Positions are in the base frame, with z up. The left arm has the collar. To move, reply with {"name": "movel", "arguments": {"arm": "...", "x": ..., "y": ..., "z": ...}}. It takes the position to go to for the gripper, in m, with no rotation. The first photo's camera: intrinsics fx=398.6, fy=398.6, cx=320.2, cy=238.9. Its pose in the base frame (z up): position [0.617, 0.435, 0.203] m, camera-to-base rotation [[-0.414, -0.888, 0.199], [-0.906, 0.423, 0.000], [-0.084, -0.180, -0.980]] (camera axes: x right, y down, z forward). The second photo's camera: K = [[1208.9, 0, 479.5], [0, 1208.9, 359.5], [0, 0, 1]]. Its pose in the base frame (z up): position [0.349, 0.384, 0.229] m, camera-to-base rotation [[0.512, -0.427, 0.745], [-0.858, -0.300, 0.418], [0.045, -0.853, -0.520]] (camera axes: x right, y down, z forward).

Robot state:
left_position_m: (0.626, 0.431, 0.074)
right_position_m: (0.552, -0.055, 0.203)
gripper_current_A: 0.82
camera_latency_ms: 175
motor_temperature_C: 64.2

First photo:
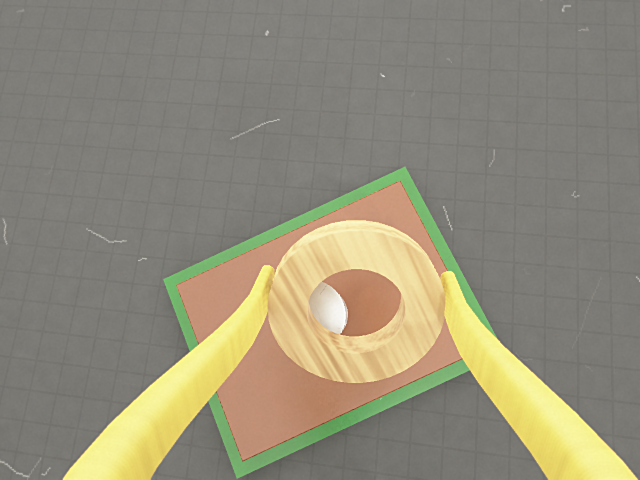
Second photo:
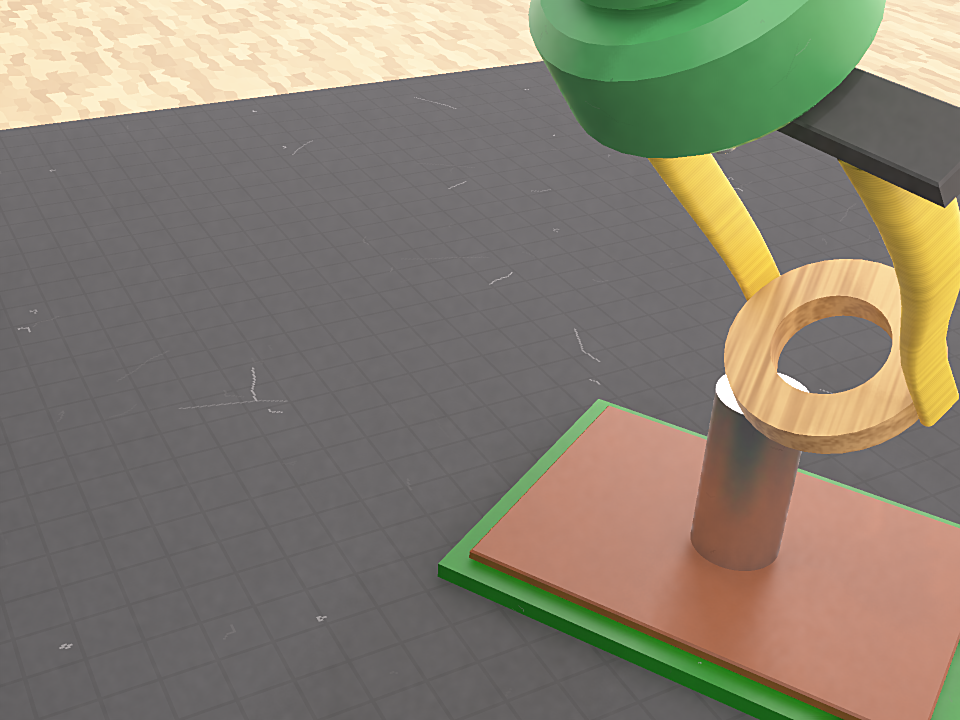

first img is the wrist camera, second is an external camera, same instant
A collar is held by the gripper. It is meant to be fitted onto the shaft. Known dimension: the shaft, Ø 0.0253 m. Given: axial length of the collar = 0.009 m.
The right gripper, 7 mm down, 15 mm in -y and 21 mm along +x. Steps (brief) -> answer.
Now at (0.552, -0.055, 0.203)
Move by (0.021, -0.015, -0.007)
x: 0.552 + 0.021 = 0.573
y: -0.055 - 0.015 = -0.070
z: 0.203 - 0.007 = 0.196
So: {"name": "movel", "arguments": {"arm": "right", "x": 0.573, "y": -0.070, "z": 0.196}}
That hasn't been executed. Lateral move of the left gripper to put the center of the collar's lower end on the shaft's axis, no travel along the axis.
{"name": "movel", "arguments": {"arm": "left", "x": 0.628, "y": 0.448, "z": 0.074}}
